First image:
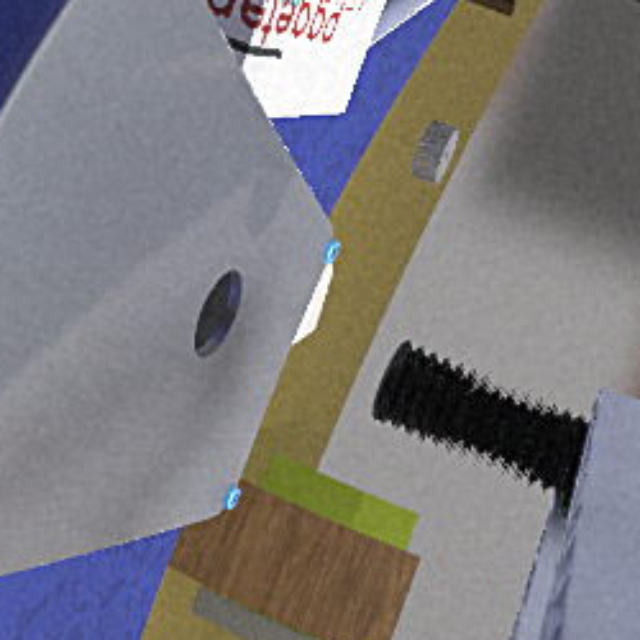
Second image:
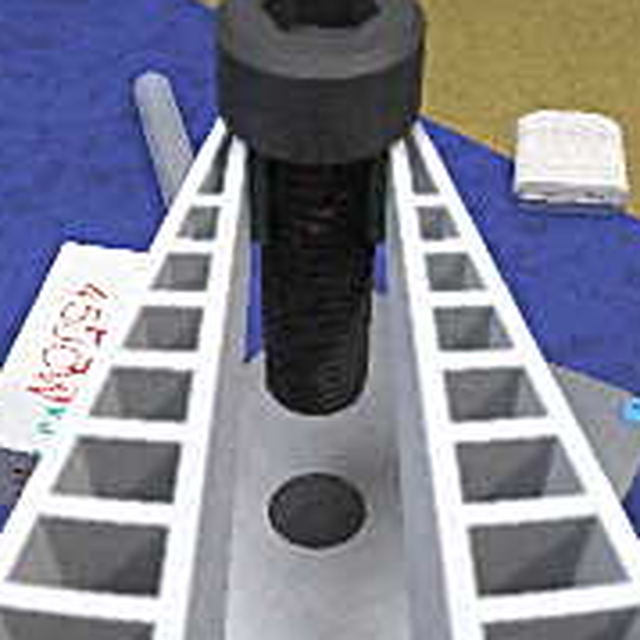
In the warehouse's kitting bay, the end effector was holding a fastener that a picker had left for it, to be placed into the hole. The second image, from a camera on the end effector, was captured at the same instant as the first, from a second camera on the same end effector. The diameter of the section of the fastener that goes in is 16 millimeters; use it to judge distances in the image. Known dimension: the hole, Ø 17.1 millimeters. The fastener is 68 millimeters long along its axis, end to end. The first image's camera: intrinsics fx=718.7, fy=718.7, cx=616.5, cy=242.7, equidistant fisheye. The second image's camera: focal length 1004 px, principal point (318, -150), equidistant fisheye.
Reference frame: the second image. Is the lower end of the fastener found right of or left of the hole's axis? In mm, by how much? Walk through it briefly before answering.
Leading end at (316, 379), hole at (317, 510)
Gap along the axis ≈ 33.4 mm
Pushed straight in, it lands at (316, 495)
Its miss has a component of 1.1 px left
Scale that way ≈ 5.76 px/mm
Offset = 1.1 / 5.76 = 0.2 mm
So: Left, 0.2 mm

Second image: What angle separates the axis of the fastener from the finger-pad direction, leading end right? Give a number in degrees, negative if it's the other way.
0

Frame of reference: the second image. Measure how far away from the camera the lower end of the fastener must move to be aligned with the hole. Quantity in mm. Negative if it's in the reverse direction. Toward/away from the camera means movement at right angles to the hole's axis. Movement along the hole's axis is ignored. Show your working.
The second image: leading end at (316, 379), hole at (317, 510)
The first image: leading end at (389, 378), hole at (219, 314)
Let g be the gap along the axis, d the offset away from the second image's camera, and s the offset to the right in the second image
s ≈ -0.2 mm
In the second image it looks 21.0 mm out along the axis: 0.55 g + 0.84 d = 21.0
In the first image it looks 32.0 mm out along the axis: 0.93 g + 0.31 d + 0.21 s = 32.0
Solving: g = 33.4 mm, d = 3.1 mm
So: -3.1

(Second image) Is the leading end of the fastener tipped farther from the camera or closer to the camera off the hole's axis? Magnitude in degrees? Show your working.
Leading end at (316, 379)
50 mm back along its center line: (318, 132)
If it were straight, that would be at (315, 122)
The difference has a component of 10.1 px closer to the camera
At about 4.49 px/mm, that's 10.1 / 4.49 = 2.2 mm
Its rear end leans asin(2.2 / 50) = 3° that way, so its leading end points farther from the camera
So: Farther, 3°
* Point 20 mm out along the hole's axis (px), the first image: (314, 358)
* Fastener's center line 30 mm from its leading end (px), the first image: (545, 445)
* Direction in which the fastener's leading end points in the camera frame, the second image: [-0.01, 0.93, 0.37]
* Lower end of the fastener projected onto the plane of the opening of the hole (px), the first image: (227, 306)
